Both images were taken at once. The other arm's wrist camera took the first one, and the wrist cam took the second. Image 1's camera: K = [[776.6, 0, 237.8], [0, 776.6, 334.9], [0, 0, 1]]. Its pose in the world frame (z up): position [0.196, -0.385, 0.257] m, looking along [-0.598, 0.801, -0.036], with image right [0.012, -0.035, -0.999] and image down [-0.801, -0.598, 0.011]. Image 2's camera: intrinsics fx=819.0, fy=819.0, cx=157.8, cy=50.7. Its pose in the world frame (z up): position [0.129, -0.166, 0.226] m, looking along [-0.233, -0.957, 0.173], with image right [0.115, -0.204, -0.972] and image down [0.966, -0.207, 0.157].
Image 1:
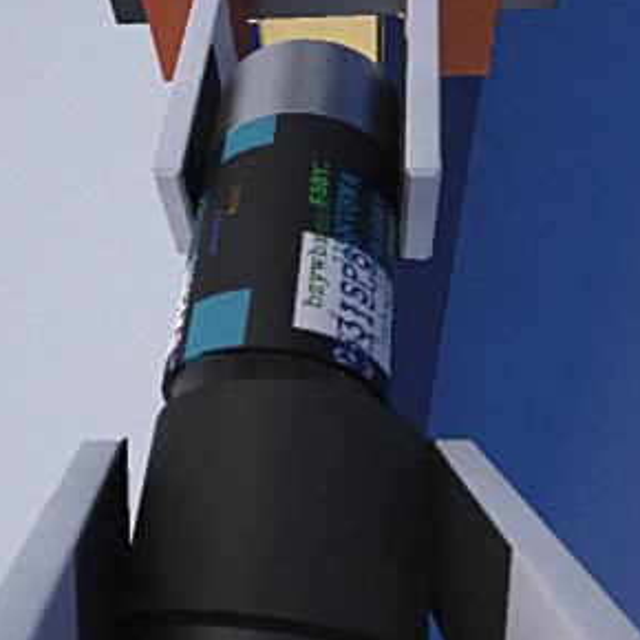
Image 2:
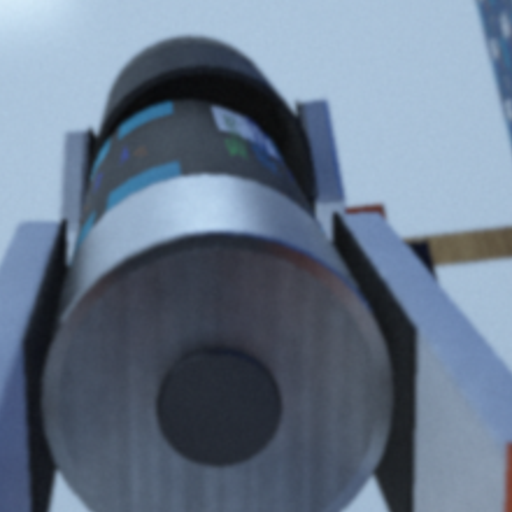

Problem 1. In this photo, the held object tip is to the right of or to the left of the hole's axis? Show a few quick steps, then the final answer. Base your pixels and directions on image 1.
Tip at [274, 408], hole at [289, 445]
Gap along the axis ≈ 4.7 mm
Pushed straight in, it lands at [270, 438]
Its miss has a component of 19.7 px to the left
Scale that way ≈ 7.1 px/mm
Offset = 19.7 / 7.1 = 2.8 mm
=> Left
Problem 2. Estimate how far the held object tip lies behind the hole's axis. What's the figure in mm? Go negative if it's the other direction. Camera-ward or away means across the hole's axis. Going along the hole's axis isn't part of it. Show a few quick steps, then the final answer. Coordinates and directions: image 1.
Image 1: tip at [274, 408], hole at [289, 445]
Image 2: tip at [188, 197], hole at [202, 176]
Let g be the gap along the axis, d the offset away from image 1's camera, and s the offset to the right in image 1
s ≈ -2.8 mm
In image 1 it looks 5.0 mm out along the axis: 0.91 g - 0.41 d - 0.01 s = 5.0
In image 2 it looks 2.9 mm out along the axis: 0.29 g - 0.96 d + 0.05 s = 2.9
Solving: g = 4.7 mm, d = -1.8 mm
=> -1.8
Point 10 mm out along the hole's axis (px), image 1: [295, 384]
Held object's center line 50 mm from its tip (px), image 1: [303, 156]
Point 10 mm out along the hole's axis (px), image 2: [205, 194]
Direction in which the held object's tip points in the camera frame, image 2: [-0.01, -0.13, 0.99]
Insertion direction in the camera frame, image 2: [-0.01, -0.13, 0.99]
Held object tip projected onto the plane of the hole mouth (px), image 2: [187, 188]
